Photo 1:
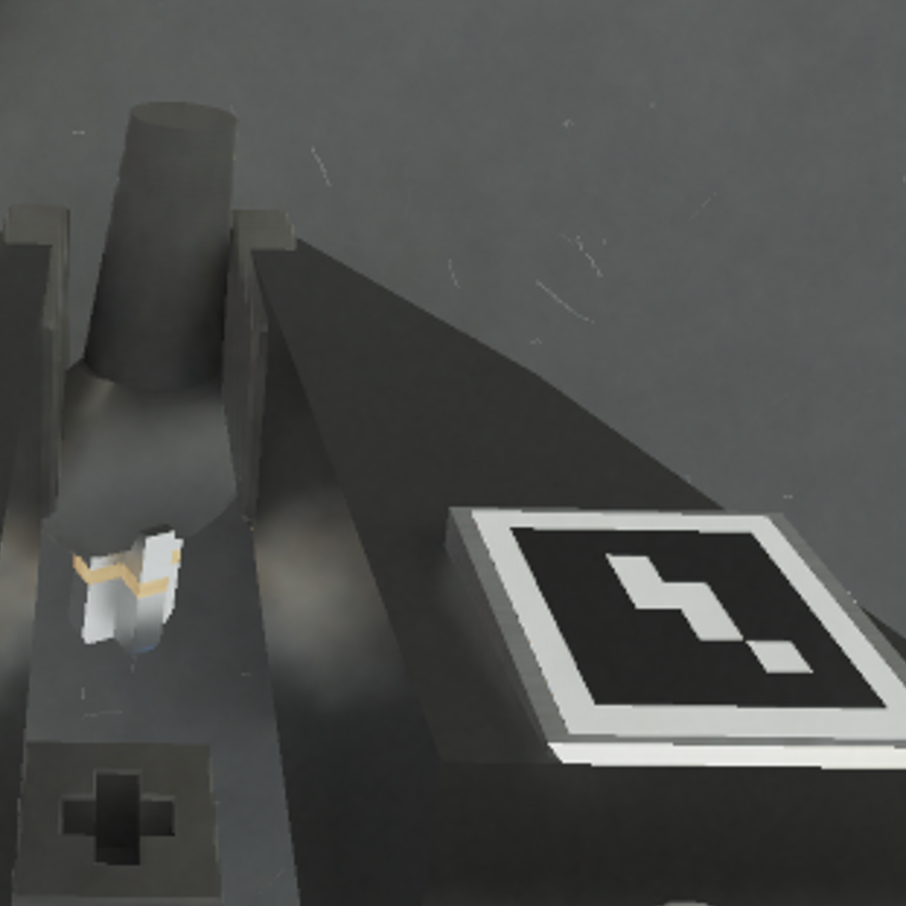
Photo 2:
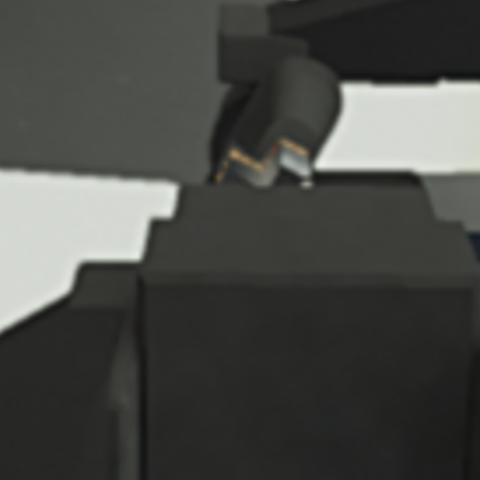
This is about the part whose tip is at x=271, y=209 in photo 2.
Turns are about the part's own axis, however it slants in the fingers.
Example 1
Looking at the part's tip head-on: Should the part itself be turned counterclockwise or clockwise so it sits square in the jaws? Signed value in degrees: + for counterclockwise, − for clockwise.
29

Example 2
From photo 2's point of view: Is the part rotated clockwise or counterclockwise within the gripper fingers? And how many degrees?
29° clockwise

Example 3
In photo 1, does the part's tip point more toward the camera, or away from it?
away

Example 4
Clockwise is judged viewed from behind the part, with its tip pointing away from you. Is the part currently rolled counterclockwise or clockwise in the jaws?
counterclockwise
